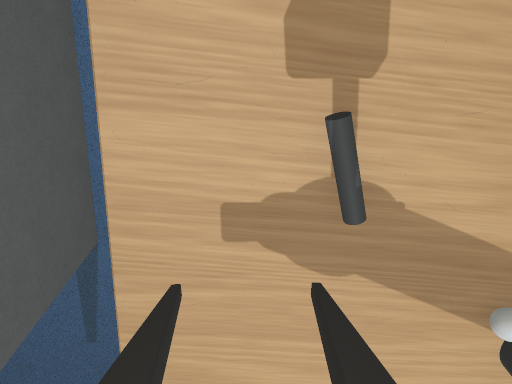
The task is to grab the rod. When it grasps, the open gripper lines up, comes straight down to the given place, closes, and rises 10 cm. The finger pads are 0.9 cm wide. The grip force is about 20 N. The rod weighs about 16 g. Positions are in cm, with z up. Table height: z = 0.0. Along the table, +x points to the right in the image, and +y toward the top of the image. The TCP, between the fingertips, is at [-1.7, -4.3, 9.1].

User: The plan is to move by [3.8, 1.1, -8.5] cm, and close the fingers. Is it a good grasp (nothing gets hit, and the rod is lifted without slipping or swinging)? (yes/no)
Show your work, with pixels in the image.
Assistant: Open fingertips: [255, 194] and [343, 193]
Their height above the table: 0.7 cm
Way in: a finger hits the rod at [351, 195].
Answer: no

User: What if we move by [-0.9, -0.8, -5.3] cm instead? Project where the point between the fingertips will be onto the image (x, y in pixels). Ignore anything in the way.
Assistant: [232, 241]

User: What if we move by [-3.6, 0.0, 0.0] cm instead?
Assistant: [172, 290]
